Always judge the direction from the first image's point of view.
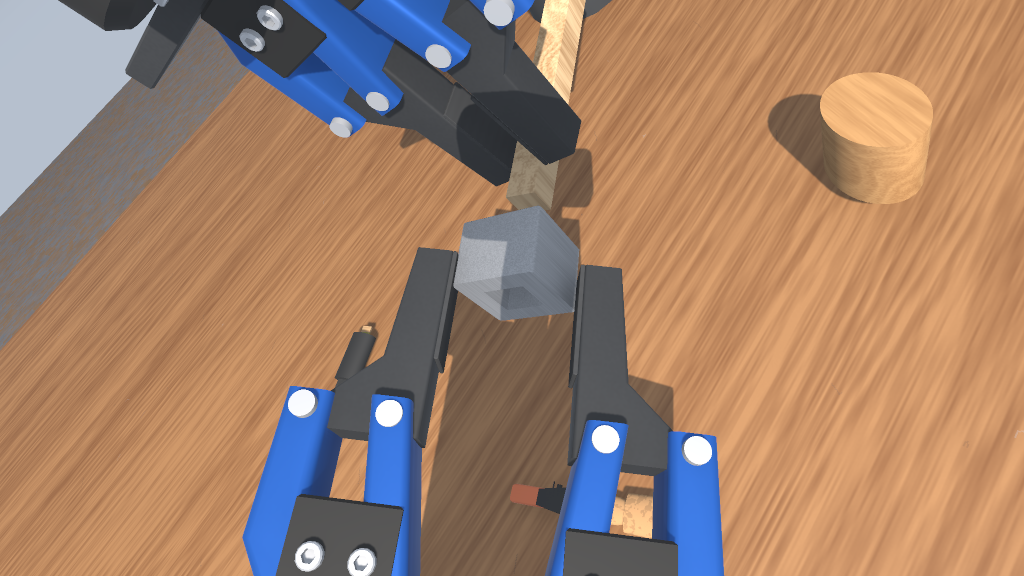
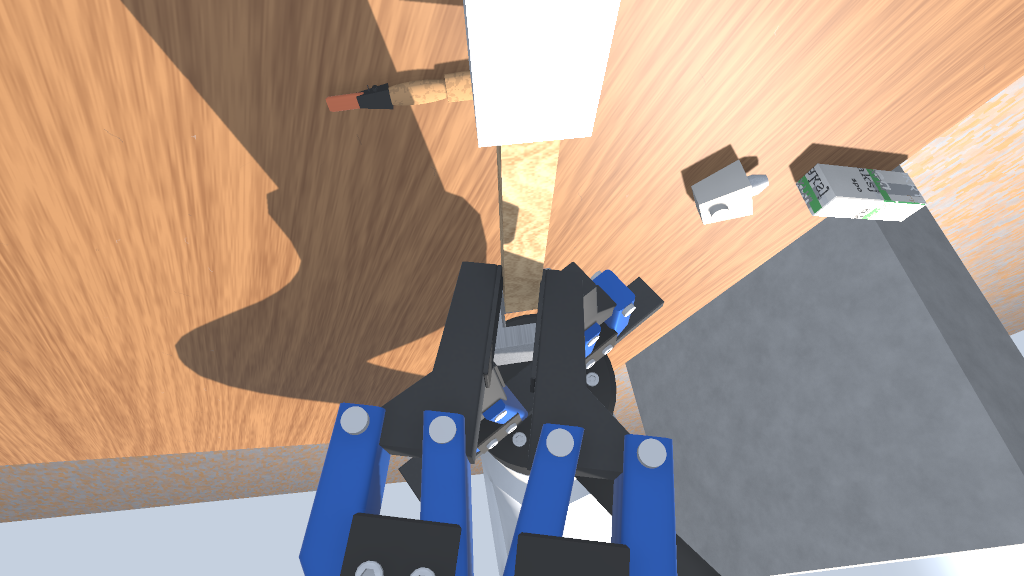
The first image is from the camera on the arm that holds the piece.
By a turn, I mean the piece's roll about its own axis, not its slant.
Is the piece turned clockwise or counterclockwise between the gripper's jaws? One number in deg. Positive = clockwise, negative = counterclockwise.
-31

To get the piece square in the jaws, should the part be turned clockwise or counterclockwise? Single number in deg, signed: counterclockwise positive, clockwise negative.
-31
